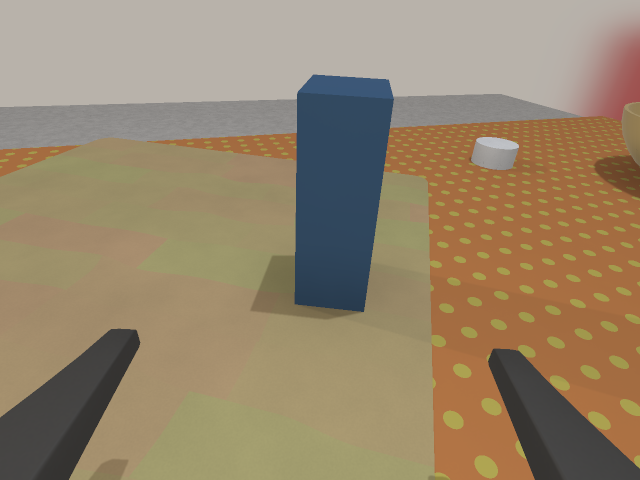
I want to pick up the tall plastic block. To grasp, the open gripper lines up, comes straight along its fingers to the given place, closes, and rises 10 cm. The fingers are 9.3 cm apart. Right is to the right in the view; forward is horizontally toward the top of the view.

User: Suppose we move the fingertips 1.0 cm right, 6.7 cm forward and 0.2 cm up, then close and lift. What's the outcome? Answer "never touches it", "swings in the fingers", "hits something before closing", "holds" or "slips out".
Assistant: never touches it

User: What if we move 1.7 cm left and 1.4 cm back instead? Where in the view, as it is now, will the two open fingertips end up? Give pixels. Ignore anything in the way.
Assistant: (40, 378) and (441, 399)

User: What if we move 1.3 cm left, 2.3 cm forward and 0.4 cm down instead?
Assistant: (128, 290) and (419, 306)
